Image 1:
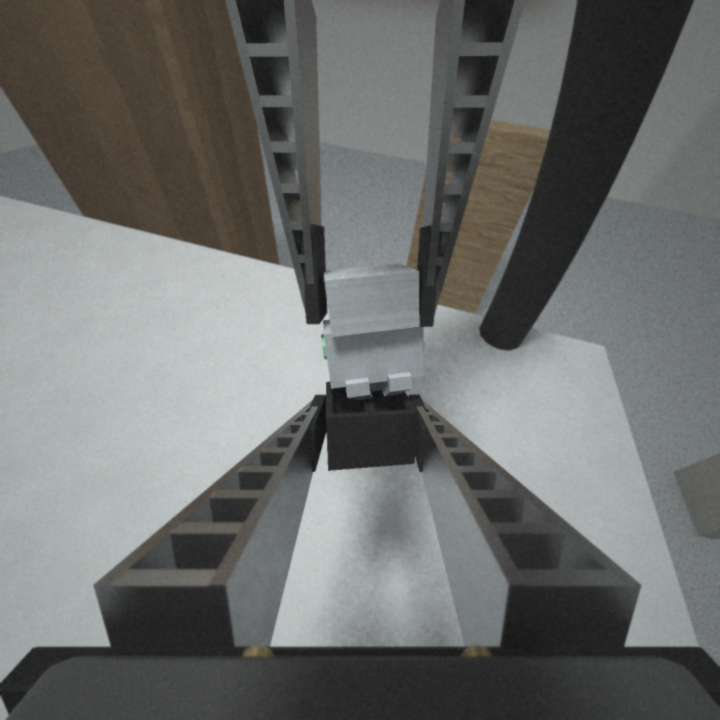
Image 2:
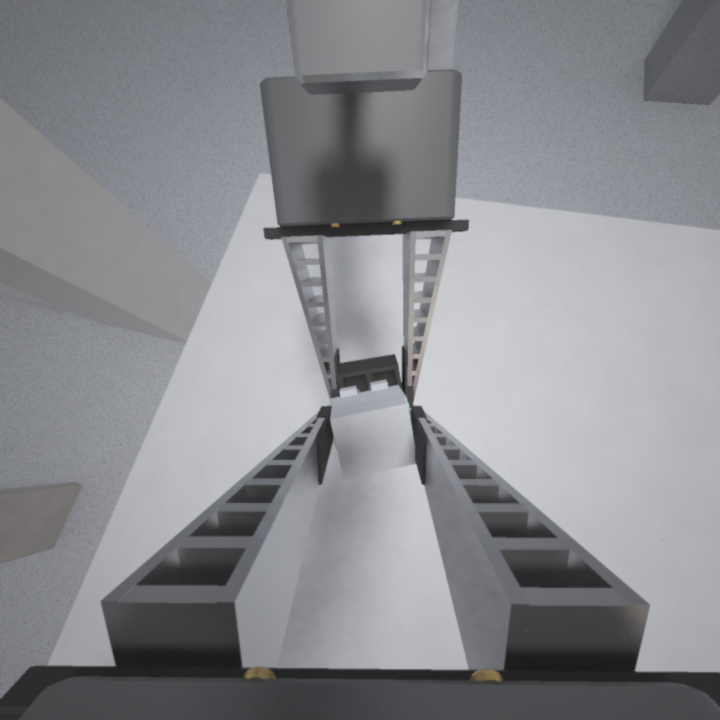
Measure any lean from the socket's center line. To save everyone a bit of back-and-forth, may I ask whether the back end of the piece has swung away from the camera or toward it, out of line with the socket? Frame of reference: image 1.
Toward
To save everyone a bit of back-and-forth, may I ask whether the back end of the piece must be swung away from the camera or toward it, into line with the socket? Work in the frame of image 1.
Away
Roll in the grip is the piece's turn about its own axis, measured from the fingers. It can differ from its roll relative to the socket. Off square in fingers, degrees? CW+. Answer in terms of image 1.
-10°
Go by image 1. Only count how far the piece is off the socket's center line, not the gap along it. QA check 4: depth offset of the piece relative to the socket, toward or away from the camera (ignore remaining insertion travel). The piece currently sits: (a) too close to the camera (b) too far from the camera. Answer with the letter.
b
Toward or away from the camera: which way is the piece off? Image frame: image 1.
Away from the camera
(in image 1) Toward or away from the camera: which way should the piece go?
Toward the camera
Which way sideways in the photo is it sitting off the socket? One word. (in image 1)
right
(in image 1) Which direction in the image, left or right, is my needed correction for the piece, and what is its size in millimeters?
Left, 4.1 mm
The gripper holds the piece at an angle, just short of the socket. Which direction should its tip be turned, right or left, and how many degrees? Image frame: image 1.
Left, 5 degrees
